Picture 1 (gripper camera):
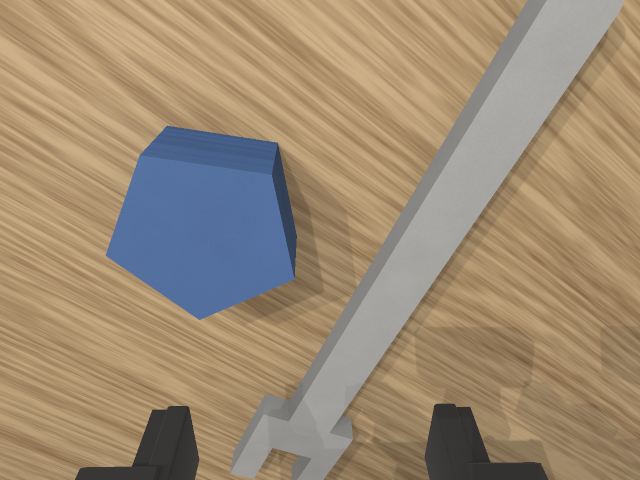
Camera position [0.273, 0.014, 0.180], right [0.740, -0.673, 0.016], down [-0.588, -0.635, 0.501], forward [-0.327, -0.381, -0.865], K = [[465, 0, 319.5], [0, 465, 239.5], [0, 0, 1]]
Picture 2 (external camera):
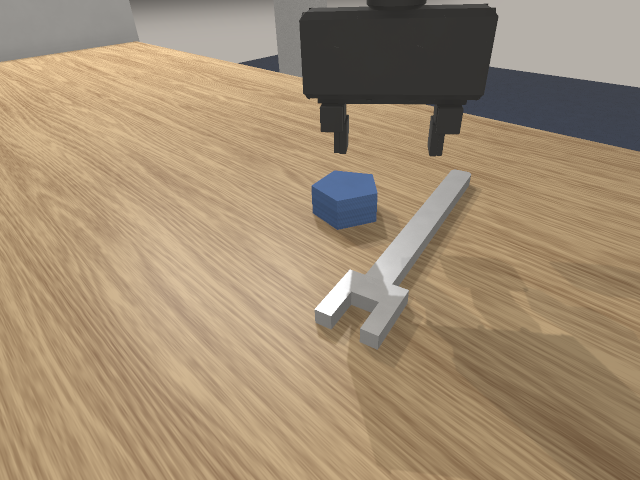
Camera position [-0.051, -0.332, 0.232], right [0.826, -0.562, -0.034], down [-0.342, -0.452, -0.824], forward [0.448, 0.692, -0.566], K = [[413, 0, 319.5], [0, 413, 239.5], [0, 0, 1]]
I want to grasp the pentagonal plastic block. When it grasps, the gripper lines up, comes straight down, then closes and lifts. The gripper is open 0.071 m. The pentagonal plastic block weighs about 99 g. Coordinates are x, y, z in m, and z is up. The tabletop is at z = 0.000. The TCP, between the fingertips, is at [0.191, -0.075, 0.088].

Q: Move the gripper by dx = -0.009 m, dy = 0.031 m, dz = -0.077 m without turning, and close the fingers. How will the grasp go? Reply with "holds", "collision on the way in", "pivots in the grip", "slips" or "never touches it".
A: collision on the way in

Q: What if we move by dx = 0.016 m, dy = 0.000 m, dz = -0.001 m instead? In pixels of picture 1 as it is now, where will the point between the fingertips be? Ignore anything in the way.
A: [351, 406]

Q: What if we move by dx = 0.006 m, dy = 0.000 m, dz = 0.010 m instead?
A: [327, 453]

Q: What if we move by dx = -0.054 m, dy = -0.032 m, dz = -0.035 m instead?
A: [270, 454]

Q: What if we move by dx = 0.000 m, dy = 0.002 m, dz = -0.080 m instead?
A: [308, 278]

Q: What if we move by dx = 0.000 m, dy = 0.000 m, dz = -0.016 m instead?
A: [312, 390]

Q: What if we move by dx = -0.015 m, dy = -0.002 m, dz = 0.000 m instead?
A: [280, 456]

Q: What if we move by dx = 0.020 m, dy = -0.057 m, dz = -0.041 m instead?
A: [440, 390]
